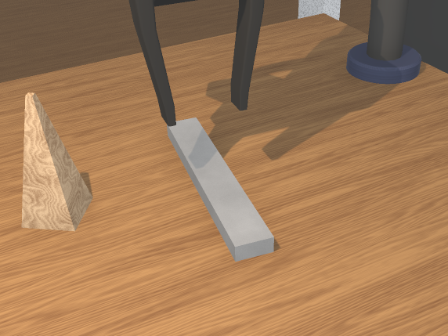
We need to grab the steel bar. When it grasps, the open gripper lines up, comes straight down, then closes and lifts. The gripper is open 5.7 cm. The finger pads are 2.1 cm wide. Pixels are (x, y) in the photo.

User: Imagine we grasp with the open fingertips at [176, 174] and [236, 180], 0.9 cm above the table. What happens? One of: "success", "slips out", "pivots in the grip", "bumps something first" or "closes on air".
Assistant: bumps something first
